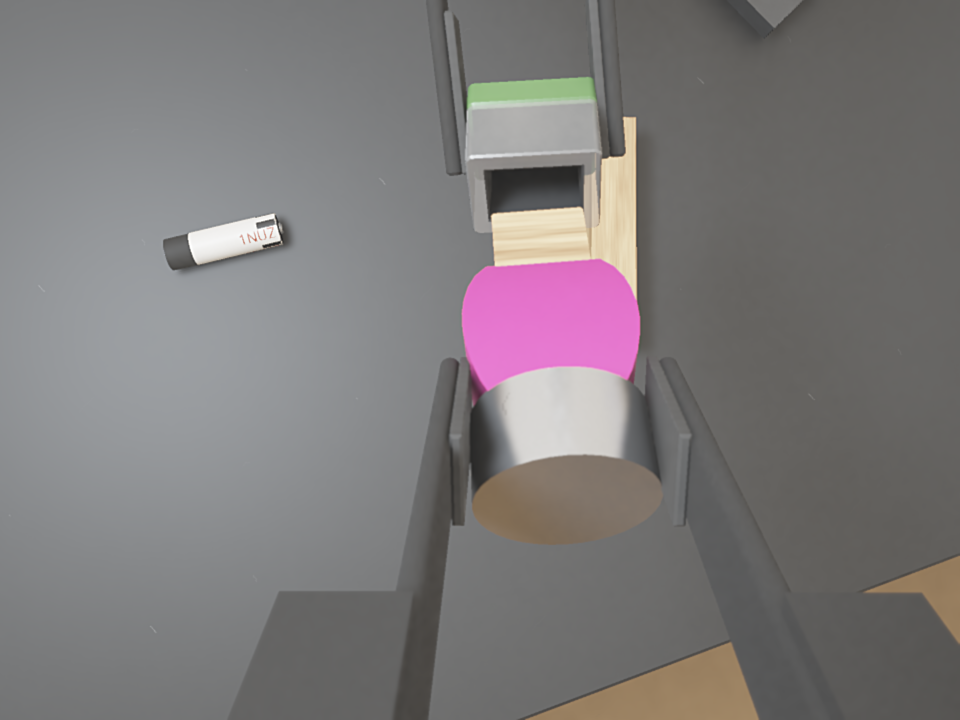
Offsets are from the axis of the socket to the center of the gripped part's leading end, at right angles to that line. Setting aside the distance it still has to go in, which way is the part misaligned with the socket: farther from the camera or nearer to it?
Farther
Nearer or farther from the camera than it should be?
farther
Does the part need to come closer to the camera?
Yes.
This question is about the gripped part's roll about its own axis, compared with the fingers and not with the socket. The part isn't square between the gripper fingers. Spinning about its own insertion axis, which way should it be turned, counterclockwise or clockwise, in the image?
clockwise
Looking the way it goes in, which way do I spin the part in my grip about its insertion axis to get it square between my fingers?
Clockwise
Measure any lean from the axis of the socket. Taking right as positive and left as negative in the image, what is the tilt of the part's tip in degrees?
-3.2°
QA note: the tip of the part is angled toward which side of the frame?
Left
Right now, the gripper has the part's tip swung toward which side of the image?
Left
